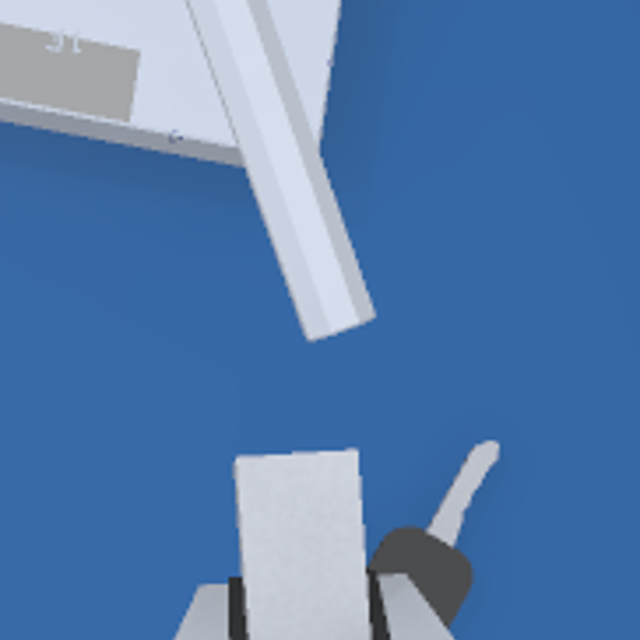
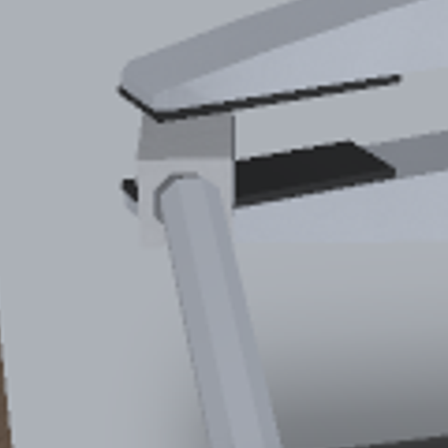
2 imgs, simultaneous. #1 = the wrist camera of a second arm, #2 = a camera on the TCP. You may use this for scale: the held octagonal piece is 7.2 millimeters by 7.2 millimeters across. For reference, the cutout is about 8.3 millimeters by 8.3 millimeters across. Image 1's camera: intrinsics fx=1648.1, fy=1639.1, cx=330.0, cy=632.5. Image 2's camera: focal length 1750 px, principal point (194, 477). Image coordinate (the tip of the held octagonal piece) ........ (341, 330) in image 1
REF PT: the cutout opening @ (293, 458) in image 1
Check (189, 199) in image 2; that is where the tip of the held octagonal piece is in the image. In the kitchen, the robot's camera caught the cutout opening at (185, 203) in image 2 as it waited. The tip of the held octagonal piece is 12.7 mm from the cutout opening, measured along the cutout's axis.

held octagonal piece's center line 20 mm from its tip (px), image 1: (274, 139)
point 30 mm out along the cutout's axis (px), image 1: (272, 167)
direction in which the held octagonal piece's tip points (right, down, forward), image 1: [0.34, 0.92, 0.21]
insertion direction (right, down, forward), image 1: [0.07, 1.00, 0.03]
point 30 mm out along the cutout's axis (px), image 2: (176, 304)
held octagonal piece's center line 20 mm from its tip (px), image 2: (214, 309)
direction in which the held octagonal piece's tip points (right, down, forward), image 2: [-0.14, -0.73, 0.67]
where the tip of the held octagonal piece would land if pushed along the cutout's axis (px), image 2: (192, 161)
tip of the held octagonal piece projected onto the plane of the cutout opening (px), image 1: (350, 453)

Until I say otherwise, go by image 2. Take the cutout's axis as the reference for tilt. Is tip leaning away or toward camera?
toward

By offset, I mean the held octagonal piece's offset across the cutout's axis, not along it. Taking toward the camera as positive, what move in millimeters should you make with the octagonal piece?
-5.9 mm

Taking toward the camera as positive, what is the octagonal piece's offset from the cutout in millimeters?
5.9 mm

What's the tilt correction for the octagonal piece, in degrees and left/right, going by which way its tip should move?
11° right

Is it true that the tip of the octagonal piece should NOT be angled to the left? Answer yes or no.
yes

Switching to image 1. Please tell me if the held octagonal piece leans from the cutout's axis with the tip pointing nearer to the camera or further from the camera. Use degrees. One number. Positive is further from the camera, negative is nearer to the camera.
11

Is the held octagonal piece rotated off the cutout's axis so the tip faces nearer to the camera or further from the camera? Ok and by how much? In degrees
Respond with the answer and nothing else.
11° further
